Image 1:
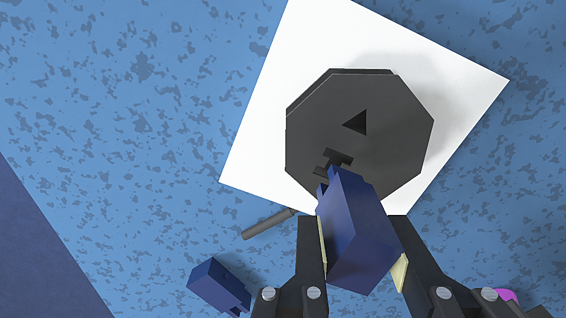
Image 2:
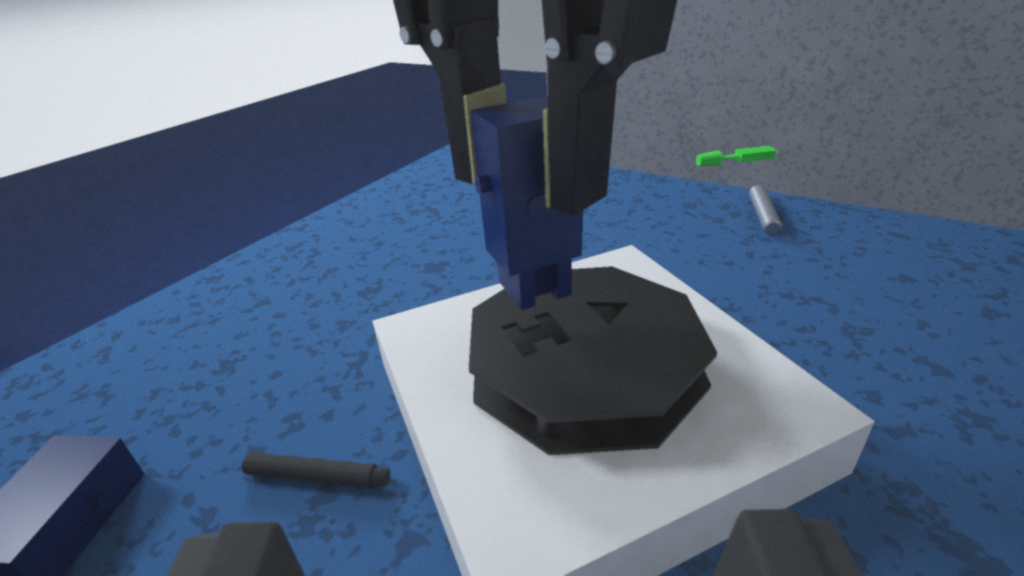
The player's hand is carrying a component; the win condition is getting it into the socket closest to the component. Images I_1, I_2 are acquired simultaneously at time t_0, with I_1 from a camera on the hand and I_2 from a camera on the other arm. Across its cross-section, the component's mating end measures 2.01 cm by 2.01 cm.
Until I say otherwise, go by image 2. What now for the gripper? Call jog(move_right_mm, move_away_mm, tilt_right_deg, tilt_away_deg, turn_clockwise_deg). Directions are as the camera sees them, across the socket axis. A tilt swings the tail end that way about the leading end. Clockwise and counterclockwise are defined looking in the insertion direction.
jog(-0.1, 0.2, 0, 0, 0)

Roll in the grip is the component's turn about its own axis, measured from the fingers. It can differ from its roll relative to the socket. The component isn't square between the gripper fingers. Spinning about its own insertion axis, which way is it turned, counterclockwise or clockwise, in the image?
clockwise

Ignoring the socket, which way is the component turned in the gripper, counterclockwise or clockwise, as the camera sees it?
It's turned clockwise in the gripper.

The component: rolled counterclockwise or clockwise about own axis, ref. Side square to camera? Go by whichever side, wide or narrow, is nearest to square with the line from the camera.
counterclockwise

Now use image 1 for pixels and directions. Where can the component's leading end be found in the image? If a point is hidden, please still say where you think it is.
(338, 182)

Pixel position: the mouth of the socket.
(333, 166)

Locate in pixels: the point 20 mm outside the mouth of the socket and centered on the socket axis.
(338, 182)

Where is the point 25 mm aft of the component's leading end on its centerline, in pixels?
(345, 207)

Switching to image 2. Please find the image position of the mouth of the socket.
(536, 333)

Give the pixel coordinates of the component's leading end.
(534, 290)

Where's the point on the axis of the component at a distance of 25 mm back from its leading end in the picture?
(531, 229)

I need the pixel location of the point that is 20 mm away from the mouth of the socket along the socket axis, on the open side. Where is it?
(534, 290)

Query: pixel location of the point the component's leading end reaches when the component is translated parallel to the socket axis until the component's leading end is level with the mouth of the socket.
(536, 333)

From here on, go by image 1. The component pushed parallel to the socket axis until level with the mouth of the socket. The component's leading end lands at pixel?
(333, 166)
